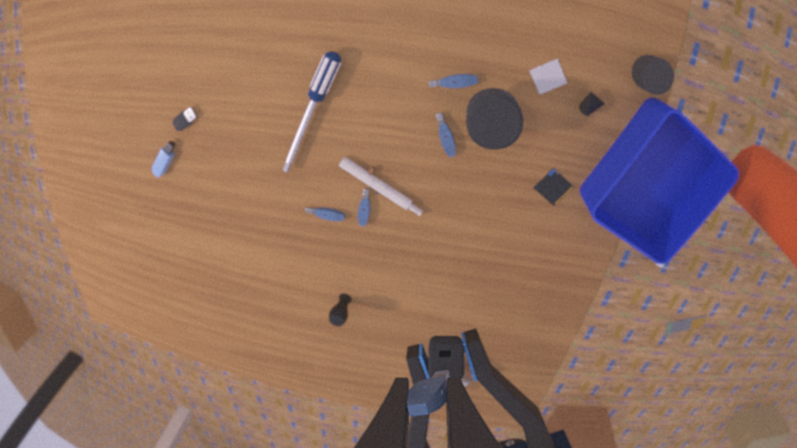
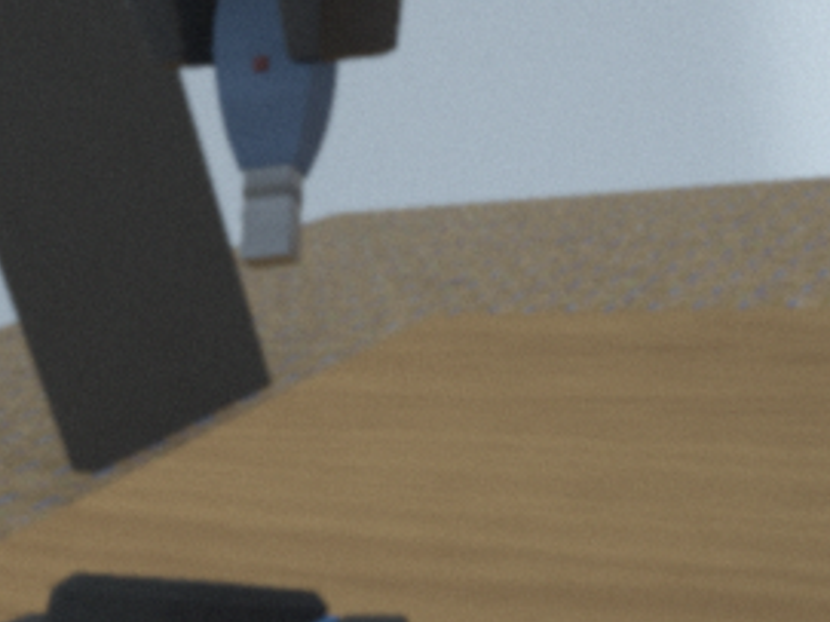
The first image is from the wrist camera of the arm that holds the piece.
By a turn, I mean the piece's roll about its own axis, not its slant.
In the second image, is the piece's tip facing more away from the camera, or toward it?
Toward
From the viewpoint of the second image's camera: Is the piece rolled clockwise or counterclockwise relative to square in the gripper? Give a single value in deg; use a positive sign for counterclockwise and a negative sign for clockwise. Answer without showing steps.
-12
